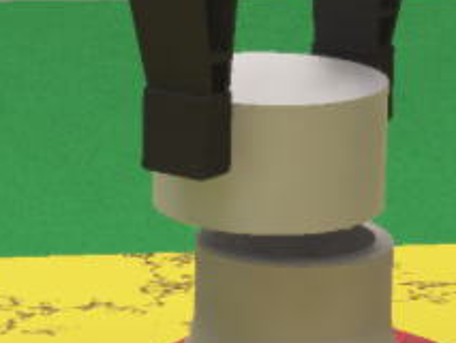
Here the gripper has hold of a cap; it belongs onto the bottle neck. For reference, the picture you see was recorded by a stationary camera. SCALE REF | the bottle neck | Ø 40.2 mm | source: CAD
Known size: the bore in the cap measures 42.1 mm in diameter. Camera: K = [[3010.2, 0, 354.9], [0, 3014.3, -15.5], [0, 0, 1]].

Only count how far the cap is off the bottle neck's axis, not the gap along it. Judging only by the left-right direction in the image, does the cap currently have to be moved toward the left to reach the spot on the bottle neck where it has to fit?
No
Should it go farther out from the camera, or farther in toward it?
Farther out from the camera, 6.1 mm.
